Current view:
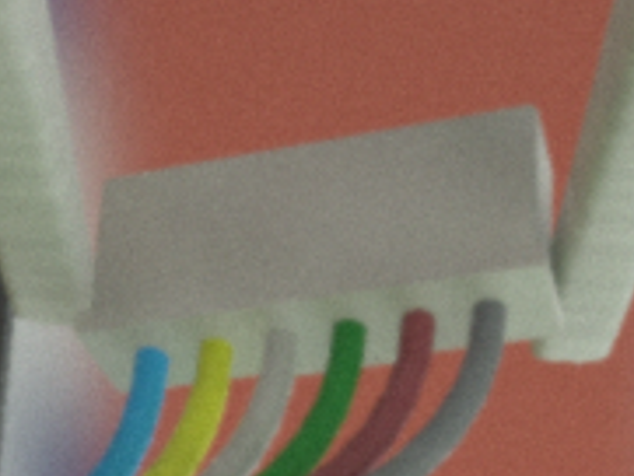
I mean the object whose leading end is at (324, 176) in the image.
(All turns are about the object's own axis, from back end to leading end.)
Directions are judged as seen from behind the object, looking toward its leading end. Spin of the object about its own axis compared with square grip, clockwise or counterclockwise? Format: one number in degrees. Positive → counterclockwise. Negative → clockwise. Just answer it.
20

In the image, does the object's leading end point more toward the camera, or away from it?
Away
